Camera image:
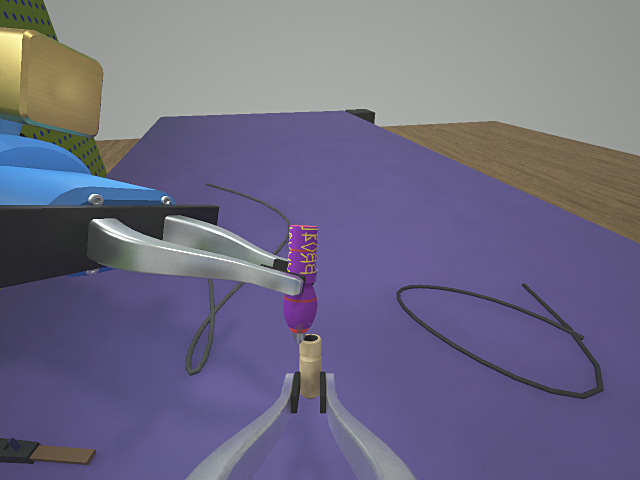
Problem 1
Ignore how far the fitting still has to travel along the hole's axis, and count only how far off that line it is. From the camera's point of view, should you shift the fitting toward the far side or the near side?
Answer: The far side

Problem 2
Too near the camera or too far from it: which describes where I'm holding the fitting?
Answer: Too near the camera.

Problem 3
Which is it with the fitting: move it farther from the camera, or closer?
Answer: Move it farther from the camera, 4.3 mm.

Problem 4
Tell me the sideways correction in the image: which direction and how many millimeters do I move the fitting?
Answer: Right, 4.5 mm

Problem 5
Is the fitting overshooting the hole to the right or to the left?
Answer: left

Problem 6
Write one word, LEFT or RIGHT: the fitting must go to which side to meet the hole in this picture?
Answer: RIGHT

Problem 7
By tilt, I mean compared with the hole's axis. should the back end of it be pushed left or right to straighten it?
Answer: left

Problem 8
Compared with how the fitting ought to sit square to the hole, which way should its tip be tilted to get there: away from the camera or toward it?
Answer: Away from the camera

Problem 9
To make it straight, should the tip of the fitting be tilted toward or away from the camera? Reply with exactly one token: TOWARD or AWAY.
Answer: AWAY

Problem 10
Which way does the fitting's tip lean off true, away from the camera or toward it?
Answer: Toward
